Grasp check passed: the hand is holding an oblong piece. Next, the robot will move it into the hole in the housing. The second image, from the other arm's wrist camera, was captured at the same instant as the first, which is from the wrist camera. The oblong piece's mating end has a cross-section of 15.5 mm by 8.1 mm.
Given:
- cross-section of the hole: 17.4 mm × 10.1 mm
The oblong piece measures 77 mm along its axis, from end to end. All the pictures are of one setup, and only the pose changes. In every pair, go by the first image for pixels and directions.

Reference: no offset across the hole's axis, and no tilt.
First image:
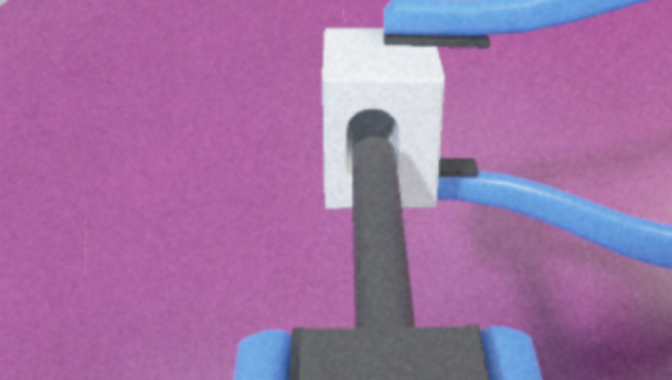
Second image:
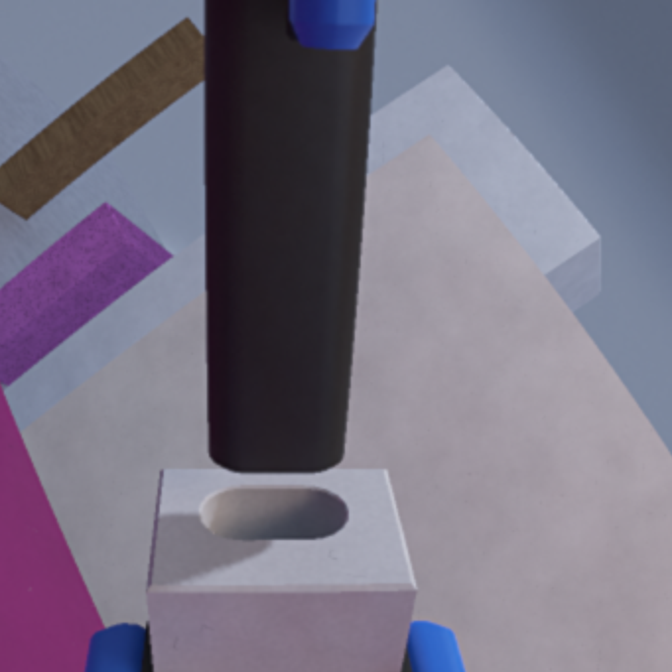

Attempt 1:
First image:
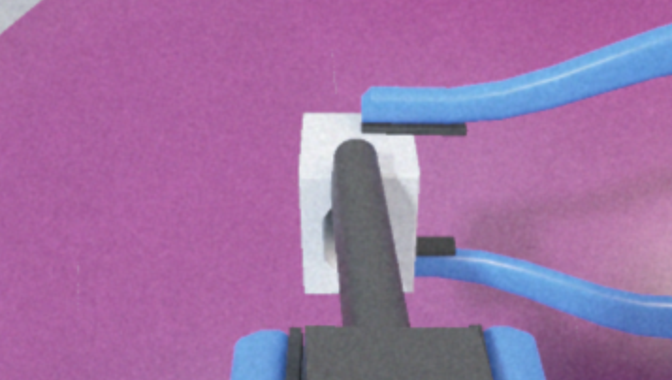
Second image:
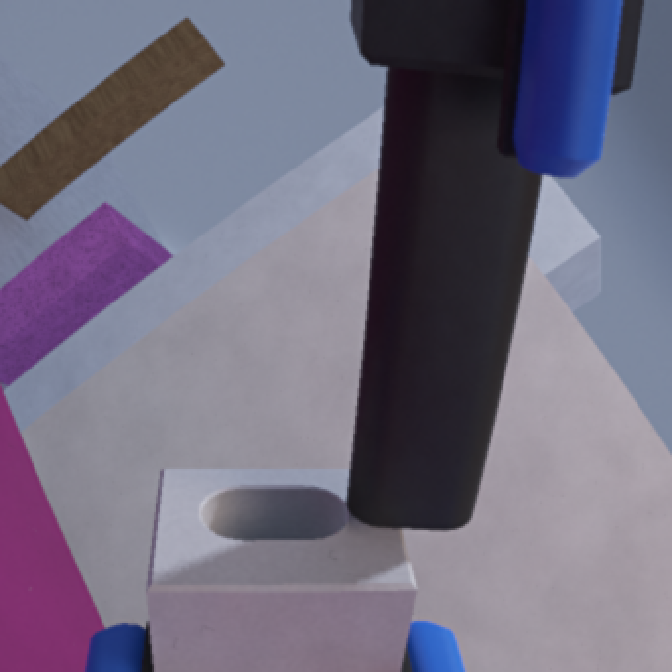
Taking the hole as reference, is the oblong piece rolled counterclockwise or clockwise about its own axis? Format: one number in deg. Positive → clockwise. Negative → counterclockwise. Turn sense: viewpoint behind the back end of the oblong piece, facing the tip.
+5
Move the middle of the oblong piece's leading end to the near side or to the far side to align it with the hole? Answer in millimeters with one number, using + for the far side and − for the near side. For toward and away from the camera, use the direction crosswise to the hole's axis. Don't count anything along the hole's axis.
+16.1
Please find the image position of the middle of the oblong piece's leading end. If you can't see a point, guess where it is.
(353, 171)
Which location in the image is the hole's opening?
(349, 240)
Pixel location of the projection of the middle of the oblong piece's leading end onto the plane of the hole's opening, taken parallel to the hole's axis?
(352, 170)

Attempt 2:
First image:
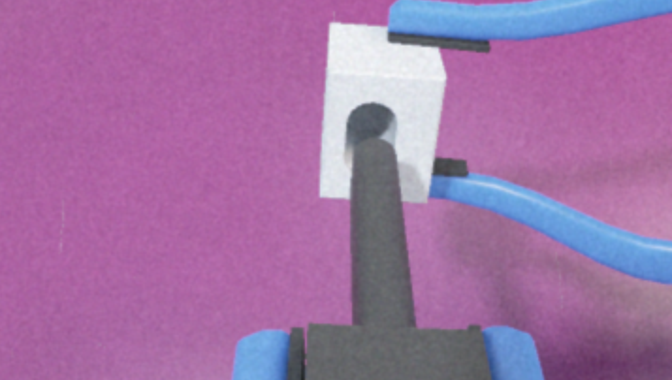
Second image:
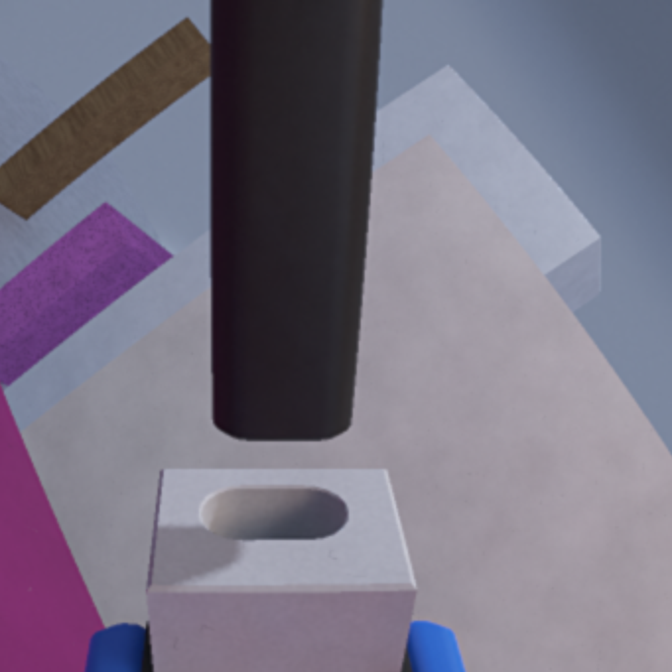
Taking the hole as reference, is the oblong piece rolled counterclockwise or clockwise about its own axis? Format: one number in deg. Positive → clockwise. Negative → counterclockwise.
0
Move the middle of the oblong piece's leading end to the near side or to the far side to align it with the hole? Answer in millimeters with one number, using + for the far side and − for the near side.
+0.5
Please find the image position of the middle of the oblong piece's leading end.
(372, 171)
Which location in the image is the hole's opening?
(370, 142)
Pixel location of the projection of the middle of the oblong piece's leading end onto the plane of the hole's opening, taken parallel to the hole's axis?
(370, 139)

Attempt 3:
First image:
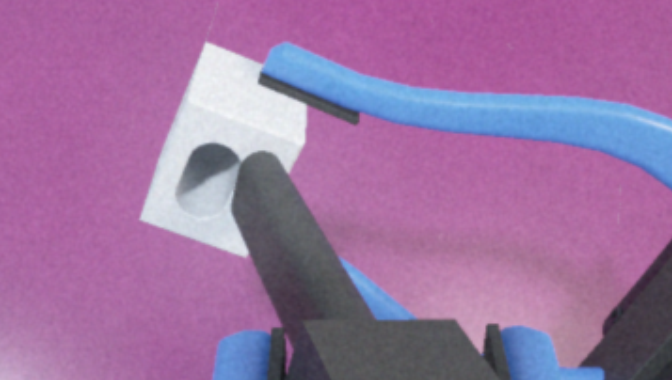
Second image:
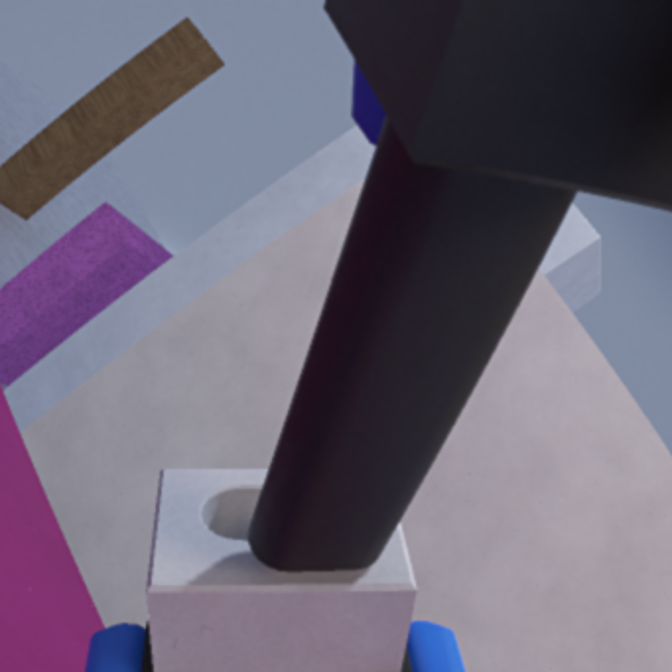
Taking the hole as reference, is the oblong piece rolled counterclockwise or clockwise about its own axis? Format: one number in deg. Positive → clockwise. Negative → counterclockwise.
-9
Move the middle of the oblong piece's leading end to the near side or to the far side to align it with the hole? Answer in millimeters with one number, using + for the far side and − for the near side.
+2.2
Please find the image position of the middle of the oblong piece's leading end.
(254, 185)
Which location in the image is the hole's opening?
(207, 182)
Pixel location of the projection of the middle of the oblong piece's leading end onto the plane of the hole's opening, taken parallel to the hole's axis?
(254, 180)

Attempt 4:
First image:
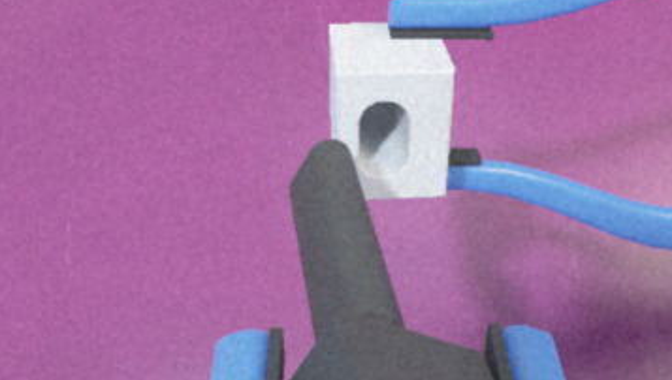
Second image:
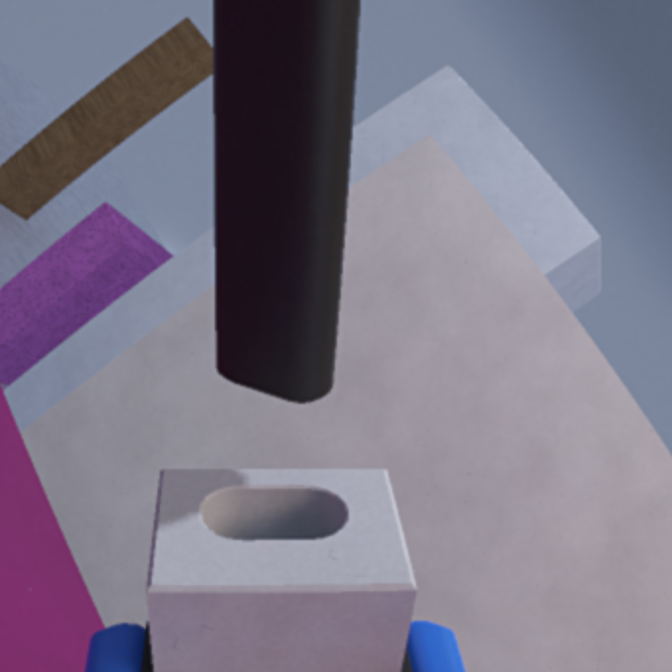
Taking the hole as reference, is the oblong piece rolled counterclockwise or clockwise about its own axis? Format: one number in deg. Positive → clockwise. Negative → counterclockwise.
+30
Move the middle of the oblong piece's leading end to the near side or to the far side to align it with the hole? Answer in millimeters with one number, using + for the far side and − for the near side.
+1.8
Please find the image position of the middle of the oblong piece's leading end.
(319, 170)
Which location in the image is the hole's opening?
(384, 140)
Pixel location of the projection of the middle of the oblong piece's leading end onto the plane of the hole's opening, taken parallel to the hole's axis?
(317, 142)
